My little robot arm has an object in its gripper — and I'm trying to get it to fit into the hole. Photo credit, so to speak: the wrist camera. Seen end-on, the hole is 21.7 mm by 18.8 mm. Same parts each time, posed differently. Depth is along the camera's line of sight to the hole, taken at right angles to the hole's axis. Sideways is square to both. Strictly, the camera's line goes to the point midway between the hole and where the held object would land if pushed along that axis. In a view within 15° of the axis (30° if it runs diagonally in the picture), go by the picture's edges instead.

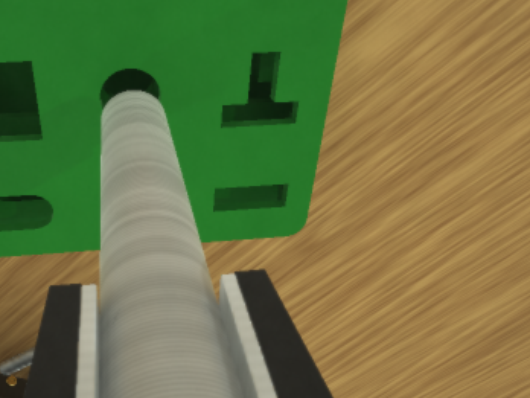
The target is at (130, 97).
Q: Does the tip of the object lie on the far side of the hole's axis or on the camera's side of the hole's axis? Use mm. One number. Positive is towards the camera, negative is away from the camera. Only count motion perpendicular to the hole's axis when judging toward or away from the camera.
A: 0
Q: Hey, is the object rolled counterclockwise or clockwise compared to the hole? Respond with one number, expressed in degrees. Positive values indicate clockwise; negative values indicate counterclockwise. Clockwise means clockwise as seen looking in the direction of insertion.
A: 0.0
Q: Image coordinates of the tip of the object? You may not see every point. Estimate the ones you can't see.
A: (133, 118)

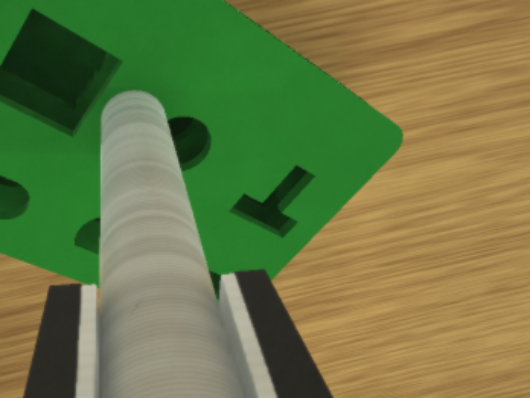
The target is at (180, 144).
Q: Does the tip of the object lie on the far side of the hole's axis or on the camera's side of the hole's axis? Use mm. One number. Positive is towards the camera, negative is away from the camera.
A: 14
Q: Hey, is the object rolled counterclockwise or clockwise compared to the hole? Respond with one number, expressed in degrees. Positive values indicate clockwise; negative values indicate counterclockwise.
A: -12.0
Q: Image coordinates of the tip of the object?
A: (133, 118)

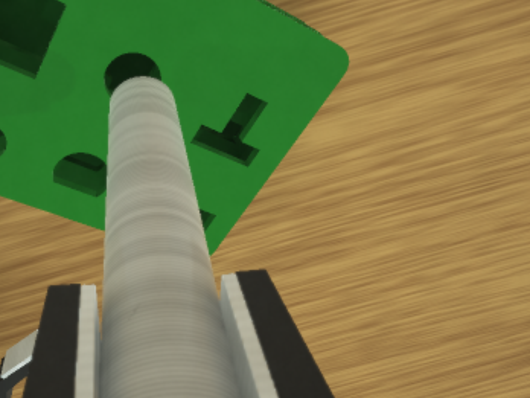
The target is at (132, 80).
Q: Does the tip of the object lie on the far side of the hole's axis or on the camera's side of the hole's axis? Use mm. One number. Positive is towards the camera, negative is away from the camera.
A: 2
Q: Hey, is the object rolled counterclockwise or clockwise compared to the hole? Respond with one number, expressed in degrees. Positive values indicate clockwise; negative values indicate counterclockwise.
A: -8.9
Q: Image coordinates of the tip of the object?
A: (142, 104)

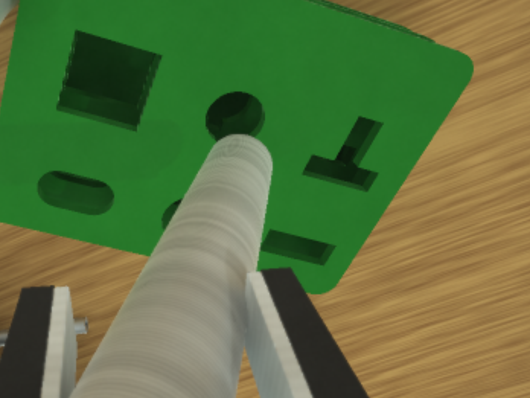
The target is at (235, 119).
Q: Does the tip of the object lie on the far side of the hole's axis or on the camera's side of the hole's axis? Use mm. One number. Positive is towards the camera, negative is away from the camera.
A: -4
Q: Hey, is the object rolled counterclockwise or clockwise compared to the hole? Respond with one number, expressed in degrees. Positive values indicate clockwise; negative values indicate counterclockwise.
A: -6.1
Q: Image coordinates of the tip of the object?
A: (240, 163)

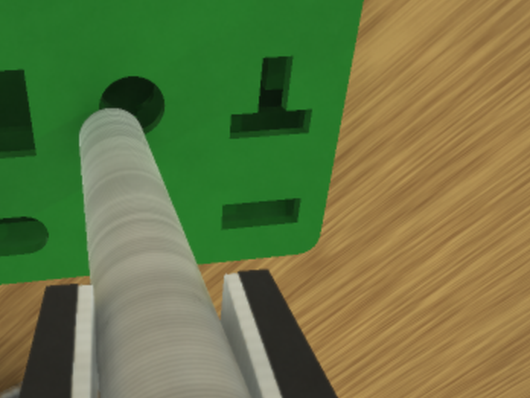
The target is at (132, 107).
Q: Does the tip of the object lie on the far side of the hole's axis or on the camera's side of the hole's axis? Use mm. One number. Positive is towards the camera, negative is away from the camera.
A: -6
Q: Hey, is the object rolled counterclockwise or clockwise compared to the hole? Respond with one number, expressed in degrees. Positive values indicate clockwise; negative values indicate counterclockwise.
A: -7.4
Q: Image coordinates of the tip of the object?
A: (110, 136)

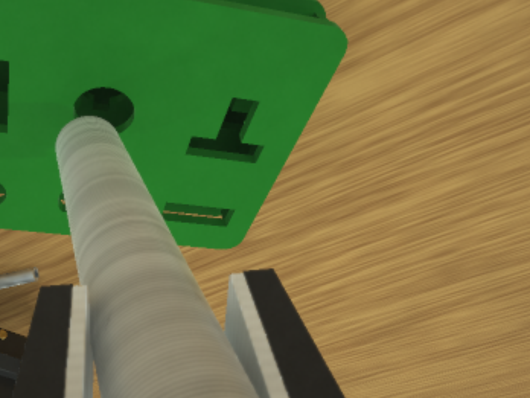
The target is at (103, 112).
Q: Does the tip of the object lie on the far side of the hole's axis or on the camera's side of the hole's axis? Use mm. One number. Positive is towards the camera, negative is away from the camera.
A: -1
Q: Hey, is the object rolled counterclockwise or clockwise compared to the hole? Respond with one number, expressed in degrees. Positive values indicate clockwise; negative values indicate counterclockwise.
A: -12.2
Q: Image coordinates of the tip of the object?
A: (87, 144)

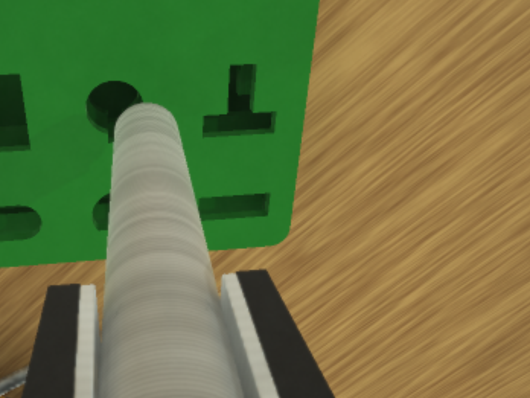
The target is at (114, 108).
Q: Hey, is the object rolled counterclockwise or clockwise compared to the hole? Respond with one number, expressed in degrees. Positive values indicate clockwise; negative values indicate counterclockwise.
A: 0.0
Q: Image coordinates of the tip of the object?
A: (146, 131)

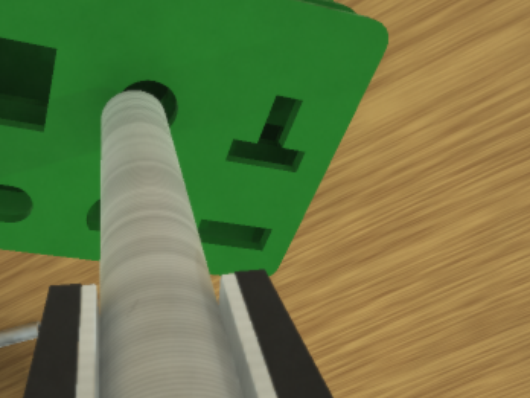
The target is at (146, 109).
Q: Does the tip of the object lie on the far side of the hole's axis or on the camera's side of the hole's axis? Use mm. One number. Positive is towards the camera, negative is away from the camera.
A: 2
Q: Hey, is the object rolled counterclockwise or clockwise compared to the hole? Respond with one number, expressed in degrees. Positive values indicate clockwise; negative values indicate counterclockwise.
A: 4.4
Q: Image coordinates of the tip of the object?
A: (133, 118)
